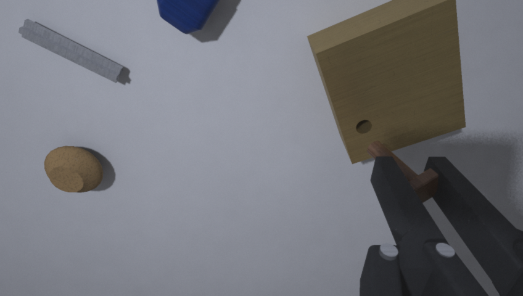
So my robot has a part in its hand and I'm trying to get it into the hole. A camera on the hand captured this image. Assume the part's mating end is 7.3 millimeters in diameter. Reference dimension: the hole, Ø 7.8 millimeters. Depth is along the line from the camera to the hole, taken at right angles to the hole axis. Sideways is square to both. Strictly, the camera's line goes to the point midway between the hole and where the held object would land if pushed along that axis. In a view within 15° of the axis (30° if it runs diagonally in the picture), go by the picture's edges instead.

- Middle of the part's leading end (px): (373, 147)
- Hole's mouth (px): (363, 126)
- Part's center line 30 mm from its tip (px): (423, 192)
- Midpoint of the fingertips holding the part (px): (406, 169)
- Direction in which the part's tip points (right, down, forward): [-0.37, -0.58, 0.73]
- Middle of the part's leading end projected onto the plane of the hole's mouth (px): (362, 127)

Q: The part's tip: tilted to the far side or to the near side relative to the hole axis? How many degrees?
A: Near side, 16.3°

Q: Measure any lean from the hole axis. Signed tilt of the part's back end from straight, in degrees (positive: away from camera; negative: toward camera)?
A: +16.3°

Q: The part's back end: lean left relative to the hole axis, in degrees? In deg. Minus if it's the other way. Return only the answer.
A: -14.7

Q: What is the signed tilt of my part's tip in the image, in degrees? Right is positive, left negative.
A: -14.7°
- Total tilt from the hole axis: 21.8°
